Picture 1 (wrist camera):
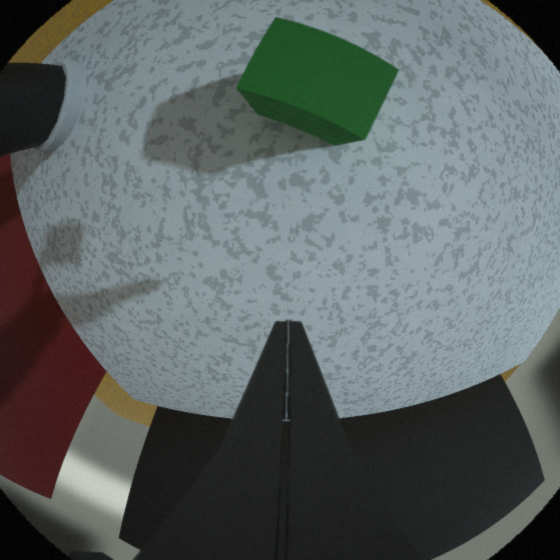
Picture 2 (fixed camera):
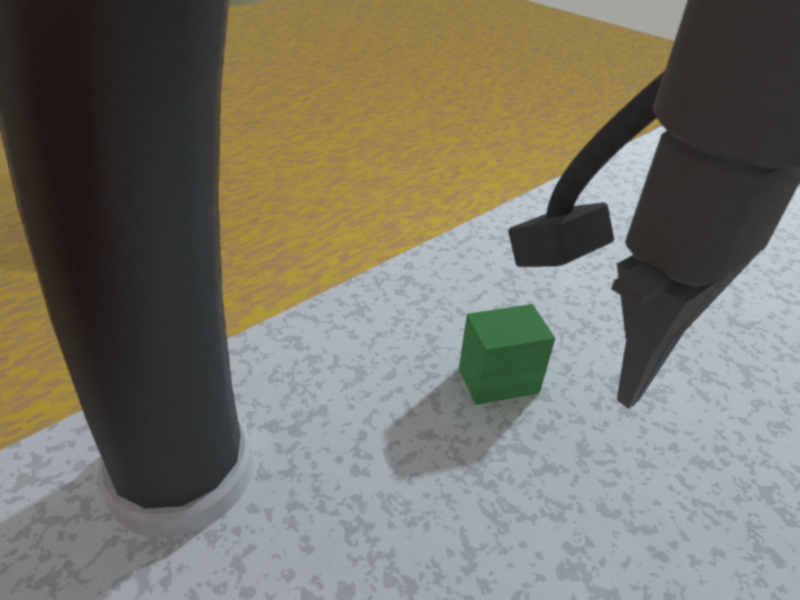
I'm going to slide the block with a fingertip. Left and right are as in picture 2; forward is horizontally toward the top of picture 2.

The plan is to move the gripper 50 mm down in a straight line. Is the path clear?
Yes
